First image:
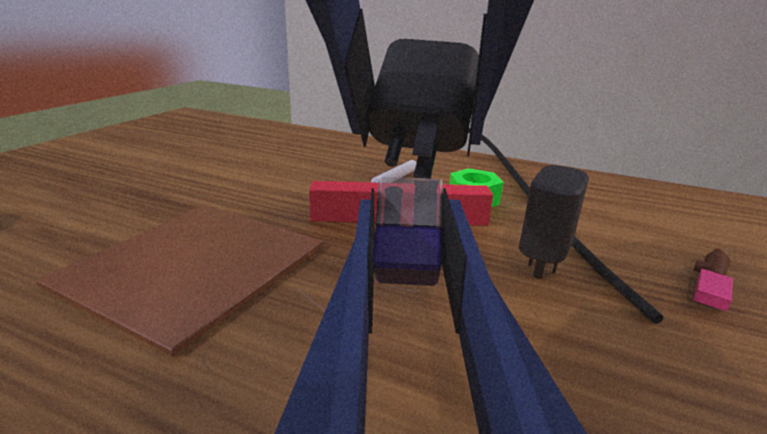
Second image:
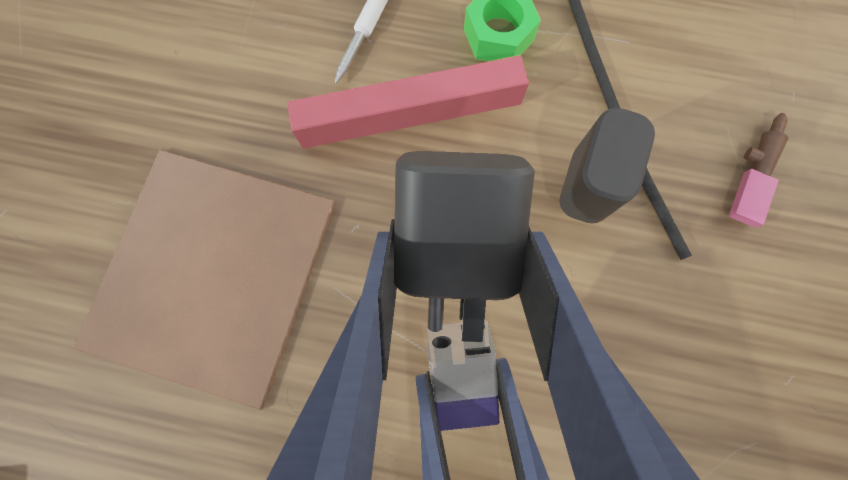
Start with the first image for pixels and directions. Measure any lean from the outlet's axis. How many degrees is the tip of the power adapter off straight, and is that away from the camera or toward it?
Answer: 5°, toward the camera
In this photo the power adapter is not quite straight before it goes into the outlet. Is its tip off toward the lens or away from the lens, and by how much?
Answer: Toward the lens, 5°
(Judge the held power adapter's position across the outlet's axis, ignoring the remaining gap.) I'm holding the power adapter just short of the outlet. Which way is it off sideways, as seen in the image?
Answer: Left.
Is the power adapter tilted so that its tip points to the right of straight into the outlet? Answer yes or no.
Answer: no
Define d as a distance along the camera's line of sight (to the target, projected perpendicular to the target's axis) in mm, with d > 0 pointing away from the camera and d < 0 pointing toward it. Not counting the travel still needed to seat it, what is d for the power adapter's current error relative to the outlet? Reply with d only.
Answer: -4.3
